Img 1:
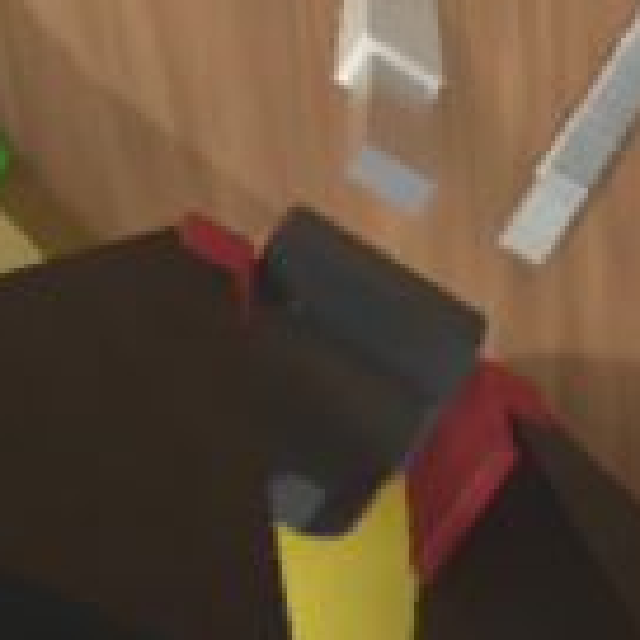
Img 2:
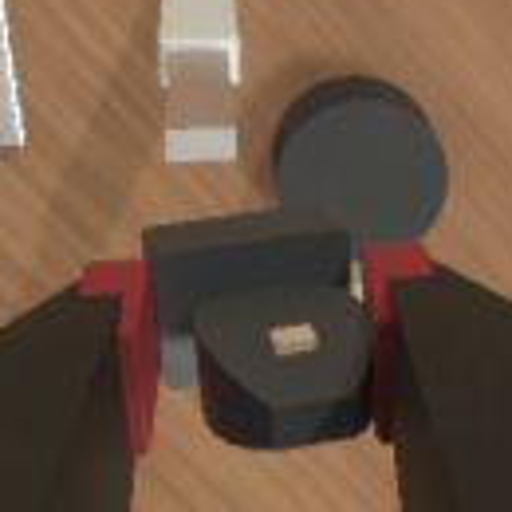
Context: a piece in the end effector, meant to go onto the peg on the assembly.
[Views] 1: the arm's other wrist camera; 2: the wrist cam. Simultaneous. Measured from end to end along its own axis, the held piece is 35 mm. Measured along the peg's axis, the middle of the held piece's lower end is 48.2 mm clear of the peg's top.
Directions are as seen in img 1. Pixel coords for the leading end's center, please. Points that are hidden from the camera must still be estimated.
(353, 325)
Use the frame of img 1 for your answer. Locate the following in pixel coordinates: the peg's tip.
(391, 180)
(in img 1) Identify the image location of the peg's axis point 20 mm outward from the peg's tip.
(391, 239)
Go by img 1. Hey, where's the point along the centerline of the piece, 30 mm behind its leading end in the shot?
(284, 458)
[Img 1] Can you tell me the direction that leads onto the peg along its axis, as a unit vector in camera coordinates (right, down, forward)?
[0.10, -0.48, 0.87]
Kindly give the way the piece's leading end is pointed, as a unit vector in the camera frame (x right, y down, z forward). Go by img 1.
[0.27, -0.41, 0.87]
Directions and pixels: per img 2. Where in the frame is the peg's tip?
(200, 144)
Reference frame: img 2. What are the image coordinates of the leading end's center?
(240, 279)
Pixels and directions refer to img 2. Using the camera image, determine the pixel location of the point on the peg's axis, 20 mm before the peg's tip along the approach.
(201, 193)
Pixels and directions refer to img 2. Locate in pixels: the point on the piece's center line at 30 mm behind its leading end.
(302, 398)
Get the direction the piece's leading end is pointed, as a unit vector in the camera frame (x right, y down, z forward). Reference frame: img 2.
[-0.14, -0.44, 0.89]
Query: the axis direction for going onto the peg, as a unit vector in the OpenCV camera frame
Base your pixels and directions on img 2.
[0.02, -0.48, 0.88]
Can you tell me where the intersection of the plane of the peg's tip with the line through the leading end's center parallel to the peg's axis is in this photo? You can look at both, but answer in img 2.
(230, 142)
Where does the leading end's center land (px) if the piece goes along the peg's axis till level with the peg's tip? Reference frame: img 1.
(360, 163)
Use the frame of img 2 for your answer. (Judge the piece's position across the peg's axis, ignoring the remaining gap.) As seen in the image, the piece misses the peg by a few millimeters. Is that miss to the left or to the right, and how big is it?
To the right, 4.4 mm
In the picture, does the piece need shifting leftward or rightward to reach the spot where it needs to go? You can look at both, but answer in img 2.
It needs shifting leftward.
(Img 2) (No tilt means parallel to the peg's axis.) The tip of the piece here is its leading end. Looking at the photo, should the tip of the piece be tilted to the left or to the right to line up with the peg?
To the right.
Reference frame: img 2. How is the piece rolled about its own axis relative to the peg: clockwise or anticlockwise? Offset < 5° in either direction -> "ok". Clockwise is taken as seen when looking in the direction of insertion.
ok
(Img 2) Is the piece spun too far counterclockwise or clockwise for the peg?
Counterclockwise
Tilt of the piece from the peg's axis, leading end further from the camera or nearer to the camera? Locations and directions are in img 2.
further
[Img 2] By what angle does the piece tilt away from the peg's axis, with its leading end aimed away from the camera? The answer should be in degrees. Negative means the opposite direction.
2
